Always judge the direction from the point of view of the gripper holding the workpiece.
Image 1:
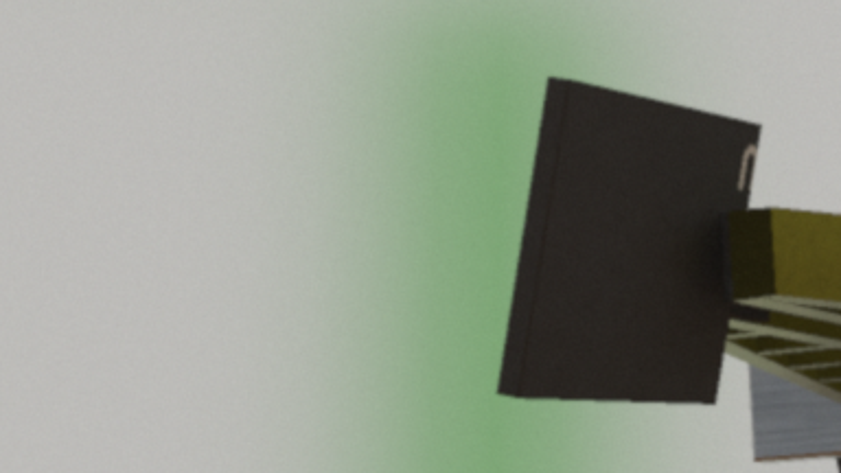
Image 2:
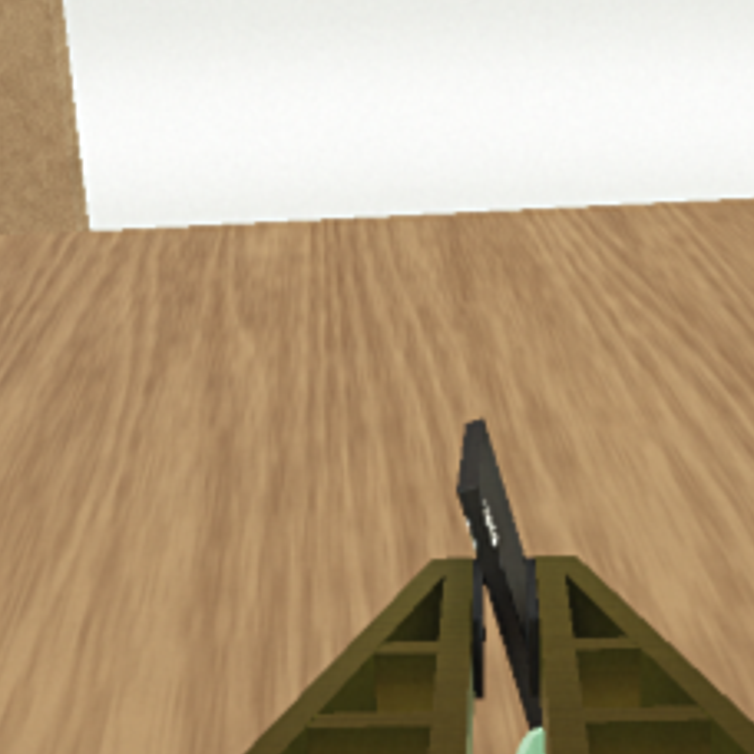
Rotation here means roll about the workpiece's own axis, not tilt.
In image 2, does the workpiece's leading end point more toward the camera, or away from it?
away

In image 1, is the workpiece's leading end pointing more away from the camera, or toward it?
toward

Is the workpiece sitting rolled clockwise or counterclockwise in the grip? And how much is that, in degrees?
14.9° counterclockwise
